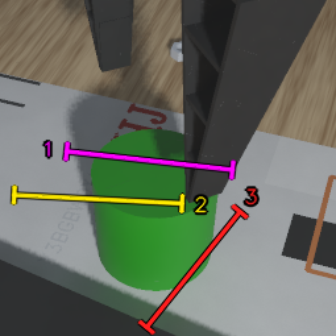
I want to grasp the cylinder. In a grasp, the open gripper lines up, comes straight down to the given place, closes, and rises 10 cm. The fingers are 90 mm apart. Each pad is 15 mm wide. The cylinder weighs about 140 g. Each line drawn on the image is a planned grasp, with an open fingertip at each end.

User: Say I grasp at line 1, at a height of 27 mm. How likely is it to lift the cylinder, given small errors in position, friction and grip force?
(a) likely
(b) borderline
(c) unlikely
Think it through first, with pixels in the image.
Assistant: Open fingertips: [66, 151] and [232, 169]
Way in: clear.
The fingers overlap it by 27 mm from their tips.
They only catch its edge, so the first finger pushes it aside.
Answer: c
